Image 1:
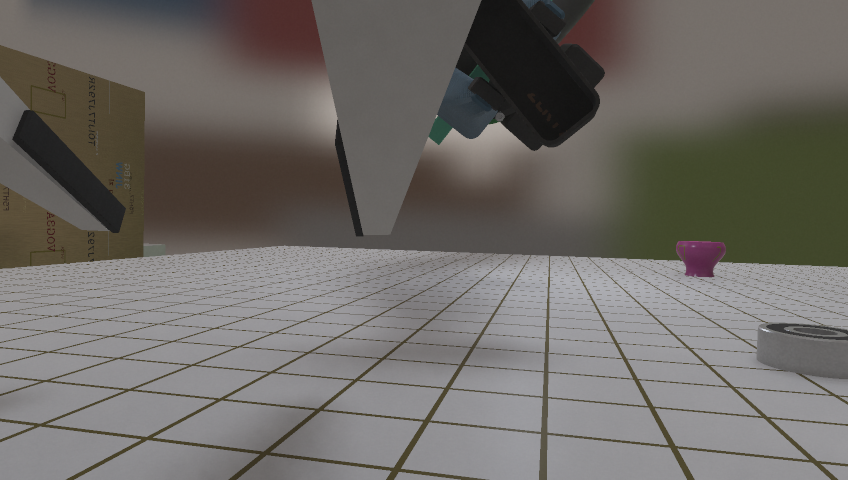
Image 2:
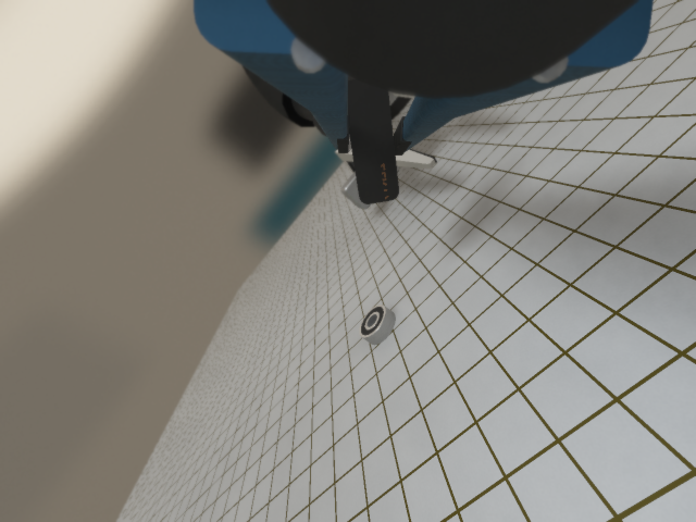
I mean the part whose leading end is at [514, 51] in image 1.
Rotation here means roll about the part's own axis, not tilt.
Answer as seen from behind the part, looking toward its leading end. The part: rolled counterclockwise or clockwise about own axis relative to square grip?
Counterclockwise

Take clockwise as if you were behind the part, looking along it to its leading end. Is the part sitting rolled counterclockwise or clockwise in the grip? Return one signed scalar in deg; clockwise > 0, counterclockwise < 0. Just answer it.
-12
